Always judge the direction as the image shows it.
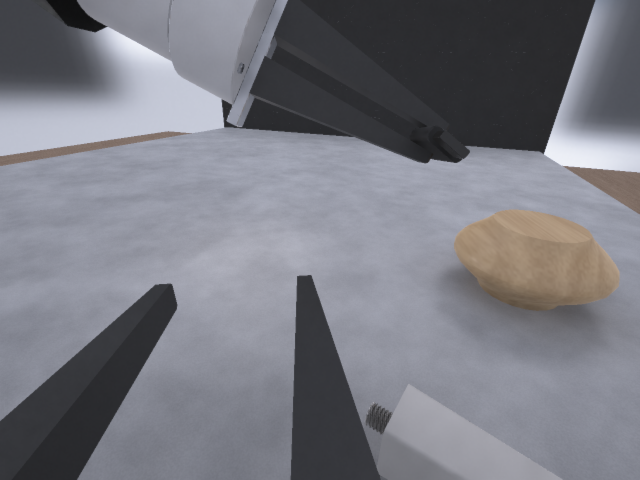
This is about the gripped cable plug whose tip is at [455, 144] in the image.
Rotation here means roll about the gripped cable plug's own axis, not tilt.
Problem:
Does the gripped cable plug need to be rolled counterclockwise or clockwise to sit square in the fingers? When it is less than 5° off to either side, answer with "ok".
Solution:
Counterclockwise
